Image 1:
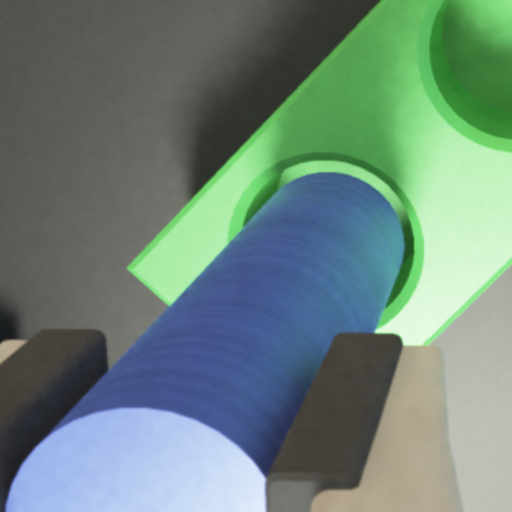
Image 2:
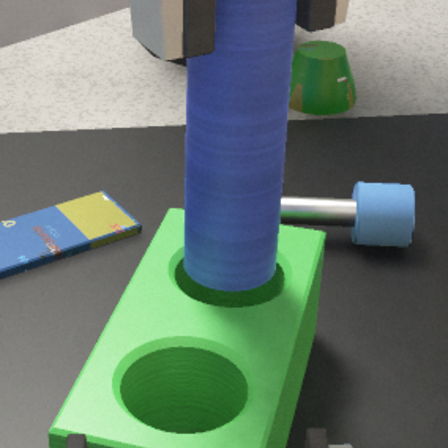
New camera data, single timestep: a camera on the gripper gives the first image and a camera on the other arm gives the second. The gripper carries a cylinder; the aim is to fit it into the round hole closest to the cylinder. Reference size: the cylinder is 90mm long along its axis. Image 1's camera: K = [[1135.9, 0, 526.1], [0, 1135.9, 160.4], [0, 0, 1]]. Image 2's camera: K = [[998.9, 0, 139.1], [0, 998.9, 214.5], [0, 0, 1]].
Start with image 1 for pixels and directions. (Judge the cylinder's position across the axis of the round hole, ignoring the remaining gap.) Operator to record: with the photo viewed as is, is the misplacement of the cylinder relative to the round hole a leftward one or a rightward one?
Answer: Rightward
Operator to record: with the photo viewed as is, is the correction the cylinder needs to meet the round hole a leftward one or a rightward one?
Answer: Leftward
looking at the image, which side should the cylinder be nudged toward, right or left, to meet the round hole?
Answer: left
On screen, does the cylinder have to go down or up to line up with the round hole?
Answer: Down
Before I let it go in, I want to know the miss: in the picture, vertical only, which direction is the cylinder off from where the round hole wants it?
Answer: Up
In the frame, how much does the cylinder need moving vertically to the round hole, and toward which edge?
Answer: 2 mm, toward the bottom edge
